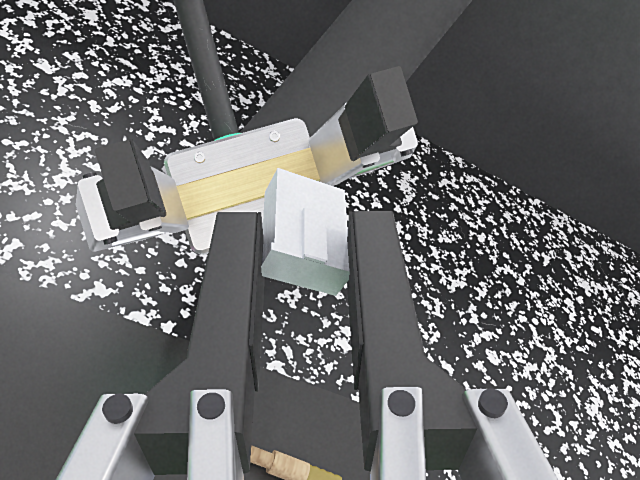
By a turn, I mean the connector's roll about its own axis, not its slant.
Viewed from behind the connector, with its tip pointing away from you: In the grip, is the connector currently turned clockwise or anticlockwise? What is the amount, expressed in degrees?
24° clockwise
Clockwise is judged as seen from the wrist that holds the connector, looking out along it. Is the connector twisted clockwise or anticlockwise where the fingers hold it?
Clockwise
